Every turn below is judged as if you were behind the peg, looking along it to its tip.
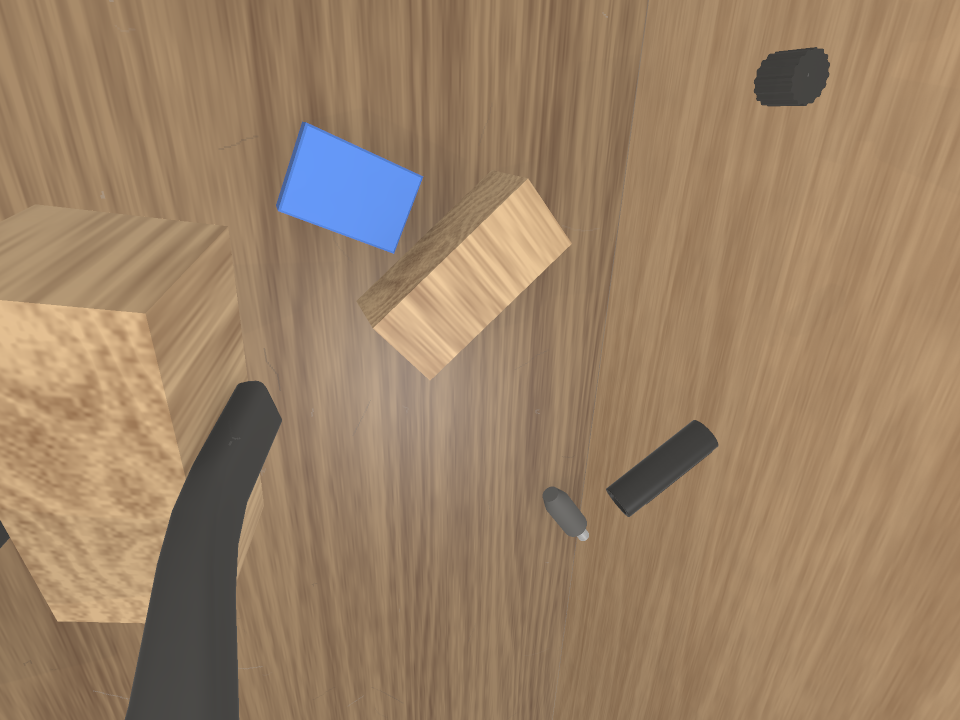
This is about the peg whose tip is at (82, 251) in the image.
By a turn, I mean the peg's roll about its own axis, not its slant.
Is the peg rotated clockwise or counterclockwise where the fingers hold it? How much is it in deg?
4.9° clockwise
